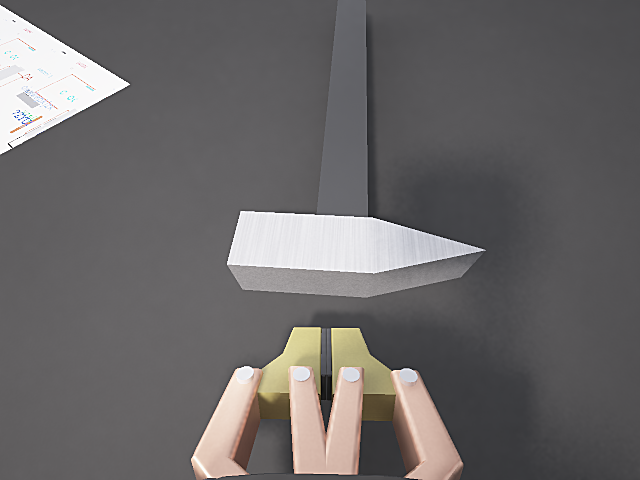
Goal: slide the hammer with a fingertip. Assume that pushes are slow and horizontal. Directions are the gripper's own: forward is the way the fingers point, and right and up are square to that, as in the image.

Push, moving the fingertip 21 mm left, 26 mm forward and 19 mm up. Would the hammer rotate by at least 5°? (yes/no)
yes
